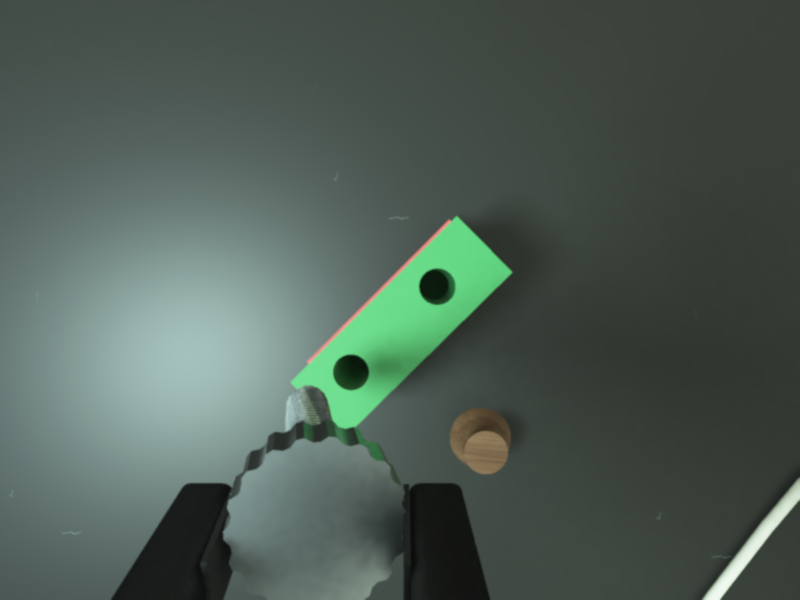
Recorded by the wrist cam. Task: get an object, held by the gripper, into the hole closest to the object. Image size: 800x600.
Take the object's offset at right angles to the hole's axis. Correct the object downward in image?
No
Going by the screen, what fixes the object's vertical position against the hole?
Bring it higher
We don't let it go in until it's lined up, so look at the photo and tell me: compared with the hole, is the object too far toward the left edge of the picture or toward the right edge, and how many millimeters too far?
Toward the left edge, 6.9 mm
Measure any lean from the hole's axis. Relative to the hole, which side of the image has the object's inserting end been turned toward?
Left
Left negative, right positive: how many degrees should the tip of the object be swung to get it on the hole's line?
12°
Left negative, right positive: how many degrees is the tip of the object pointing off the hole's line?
-12°
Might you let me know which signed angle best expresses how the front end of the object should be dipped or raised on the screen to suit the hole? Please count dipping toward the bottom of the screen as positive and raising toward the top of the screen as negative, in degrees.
+2°
